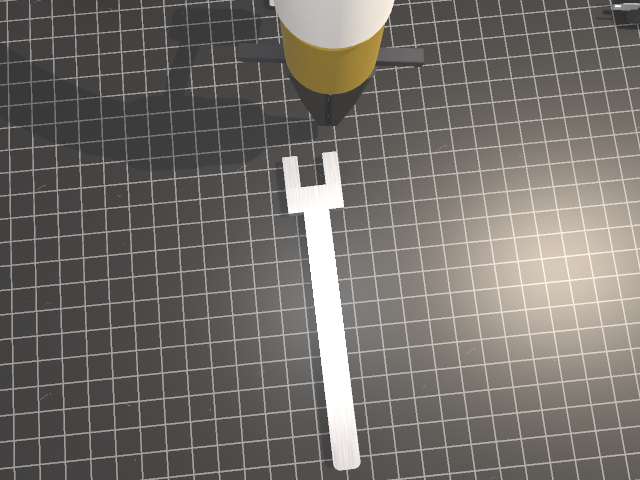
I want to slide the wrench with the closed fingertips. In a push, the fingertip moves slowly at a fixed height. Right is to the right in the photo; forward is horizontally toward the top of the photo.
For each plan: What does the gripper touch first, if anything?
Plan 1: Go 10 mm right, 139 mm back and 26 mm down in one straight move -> The wrench
